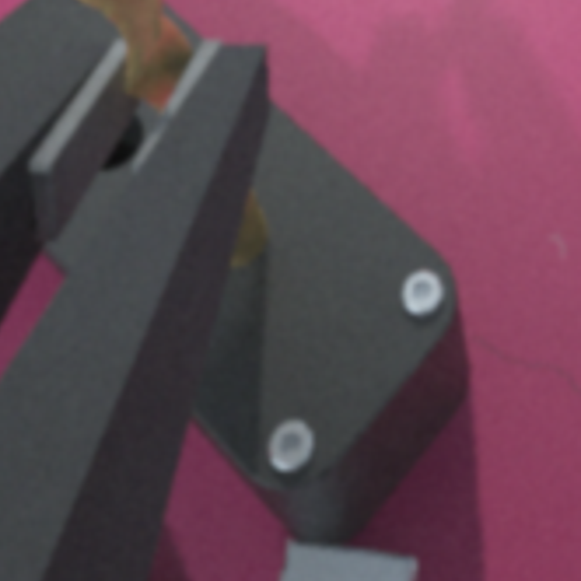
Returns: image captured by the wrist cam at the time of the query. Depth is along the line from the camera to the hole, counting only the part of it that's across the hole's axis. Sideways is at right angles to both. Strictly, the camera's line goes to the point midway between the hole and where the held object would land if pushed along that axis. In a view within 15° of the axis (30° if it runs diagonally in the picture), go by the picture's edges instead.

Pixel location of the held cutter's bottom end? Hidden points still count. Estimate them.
(239, 238)

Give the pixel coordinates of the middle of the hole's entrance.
(111, 139)

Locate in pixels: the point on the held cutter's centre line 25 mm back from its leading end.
(203, 162)

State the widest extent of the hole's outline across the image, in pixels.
71

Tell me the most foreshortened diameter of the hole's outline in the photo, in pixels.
55

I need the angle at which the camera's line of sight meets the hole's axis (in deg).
30

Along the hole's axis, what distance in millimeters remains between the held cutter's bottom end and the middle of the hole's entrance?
0 mm

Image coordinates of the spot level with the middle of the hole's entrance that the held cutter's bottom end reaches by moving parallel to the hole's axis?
(239, 239)

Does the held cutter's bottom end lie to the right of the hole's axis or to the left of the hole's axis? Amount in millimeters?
9 mm right

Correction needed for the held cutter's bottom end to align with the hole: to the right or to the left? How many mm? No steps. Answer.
9 mm left

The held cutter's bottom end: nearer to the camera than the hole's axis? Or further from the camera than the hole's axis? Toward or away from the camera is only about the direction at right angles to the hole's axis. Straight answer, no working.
Nearer

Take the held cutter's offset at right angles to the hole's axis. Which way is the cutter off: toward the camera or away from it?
Toward the camera, 24 mm.
